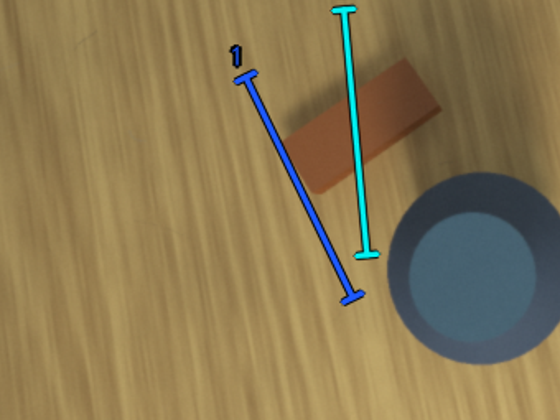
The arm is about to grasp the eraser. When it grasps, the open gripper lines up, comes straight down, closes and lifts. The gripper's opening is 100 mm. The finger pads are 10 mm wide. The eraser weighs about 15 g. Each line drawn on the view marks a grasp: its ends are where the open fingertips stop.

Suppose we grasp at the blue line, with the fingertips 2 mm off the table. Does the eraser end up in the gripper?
No
